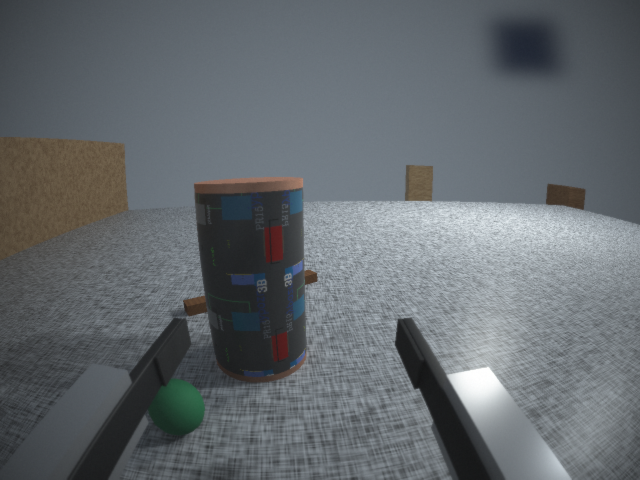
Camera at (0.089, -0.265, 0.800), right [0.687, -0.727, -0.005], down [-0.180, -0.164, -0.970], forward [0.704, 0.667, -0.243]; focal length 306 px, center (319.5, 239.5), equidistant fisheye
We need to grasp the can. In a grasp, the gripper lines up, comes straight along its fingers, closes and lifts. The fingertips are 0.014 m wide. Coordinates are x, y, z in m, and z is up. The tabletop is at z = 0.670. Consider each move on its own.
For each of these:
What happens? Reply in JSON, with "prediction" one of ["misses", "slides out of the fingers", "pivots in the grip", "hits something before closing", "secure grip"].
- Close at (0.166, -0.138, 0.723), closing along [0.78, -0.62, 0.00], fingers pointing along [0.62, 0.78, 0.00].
{"prediction": "misses"}
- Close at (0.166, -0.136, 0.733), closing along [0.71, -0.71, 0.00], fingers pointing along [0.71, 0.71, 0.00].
{"prediction": "misses"}
